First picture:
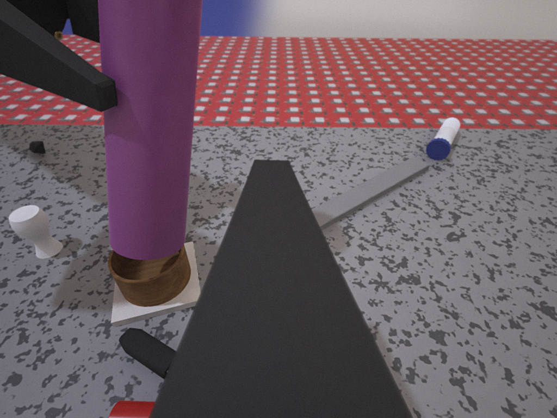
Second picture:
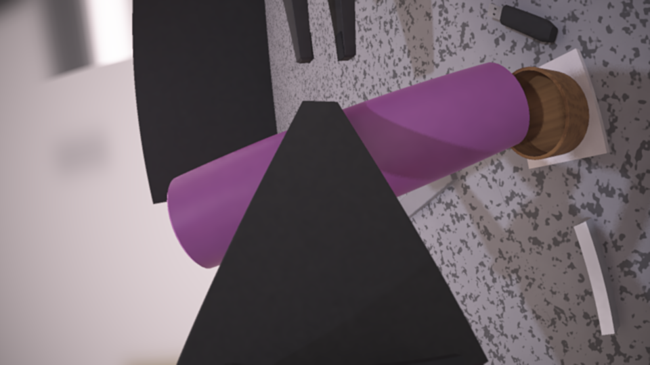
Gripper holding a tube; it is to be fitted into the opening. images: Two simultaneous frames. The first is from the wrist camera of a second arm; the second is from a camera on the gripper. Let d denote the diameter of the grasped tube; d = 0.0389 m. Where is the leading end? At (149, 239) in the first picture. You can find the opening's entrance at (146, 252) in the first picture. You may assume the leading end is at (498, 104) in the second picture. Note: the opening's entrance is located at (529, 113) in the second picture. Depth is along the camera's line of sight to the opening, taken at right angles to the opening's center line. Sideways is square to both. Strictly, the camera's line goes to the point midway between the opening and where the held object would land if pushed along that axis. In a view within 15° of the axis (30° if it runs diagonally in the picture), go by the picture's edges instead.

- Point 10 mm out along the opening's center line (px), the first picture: (142, 241)
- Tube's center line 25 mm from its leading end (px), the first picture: (149, 199)
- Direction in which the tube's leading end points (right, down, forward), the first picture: [-0.19, 0.89, 0.42]
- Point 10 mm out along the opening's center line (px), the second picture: (517, 113)
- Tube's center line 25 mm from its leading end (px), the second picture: (455, 120)
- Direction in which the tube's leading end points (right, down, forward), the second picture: [0.93, -0.36, 0.03]
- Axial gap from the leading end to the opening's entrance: 15.8 mm
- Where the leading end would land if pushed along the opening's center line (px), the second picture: (518, 104)
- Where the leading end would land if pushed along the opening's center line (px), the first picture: (156, 257)
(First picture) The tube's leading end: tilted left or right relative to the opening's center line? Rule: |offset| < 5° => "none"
Left
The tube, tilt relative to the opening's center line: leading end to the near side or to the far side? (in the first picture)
Near side
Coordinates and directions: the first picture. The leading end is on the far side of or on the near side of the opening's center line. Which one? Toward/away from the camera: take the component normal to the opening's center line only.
Near side
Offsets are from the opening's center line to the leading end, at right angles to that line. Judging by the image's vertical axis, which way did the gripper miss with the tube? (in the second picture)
Up
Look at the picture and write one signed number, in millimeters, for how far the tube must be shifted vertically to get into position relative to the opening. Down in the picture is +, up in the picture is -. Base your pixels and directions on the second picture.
+4.2 mm
